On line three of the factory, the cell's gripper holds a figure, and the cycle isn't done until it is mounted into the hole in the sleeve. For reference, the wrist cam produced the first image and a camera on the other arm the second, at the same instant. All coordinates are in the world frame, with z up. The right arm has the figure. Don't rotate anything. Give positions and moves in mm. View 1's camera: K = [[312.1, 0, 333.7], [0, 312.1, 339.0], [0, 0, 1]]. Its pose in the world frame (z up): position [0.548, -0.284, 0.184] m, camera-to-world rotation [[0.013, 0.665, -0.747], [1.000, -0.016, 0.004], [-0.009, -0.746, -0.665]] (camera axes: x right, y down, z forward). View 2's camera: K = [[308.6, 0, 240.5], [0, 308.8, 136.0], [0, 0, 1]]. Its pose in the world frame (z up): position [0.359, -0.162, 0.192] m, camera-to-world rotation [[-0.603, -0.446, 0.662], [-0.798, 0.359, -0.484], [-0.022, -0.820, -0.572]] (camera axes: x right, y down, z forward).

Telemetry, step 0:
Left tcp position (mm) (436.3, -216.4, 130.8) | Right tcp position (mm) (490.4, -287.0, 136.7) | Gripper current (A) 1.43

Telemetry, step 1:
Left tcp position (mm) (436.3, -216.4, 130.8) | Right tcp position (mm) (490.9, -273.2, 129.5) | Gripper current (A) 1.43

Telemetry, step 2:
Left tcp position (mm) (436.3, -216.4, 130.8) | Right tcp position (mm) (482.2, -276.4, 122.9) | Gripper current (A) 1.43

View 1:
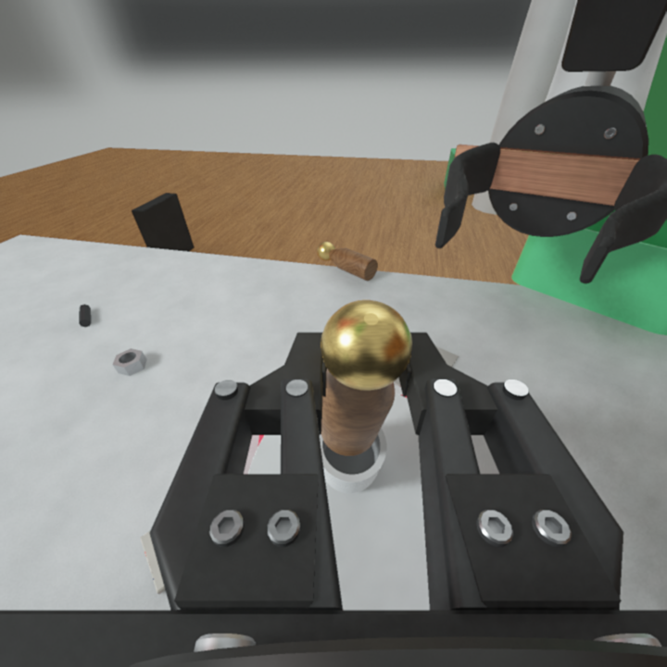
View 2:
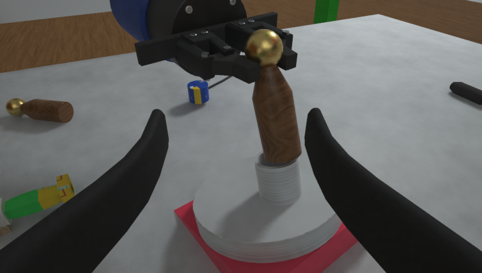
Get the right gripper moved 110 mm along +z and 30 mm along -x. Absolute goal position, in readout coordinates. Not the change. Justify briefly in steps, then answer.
Now at (482.2, -276.4, 122.9)
Move by (-30.0, 0.0, 110.0)
x: 482.2 - 30.0 = 452.2
y: -276.4 + 0.0 = -276.4
z: 122.9 + 110.0 = 232.9
Answer: (452.2, -276.4, 232.9)
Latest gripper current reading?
1.43 A
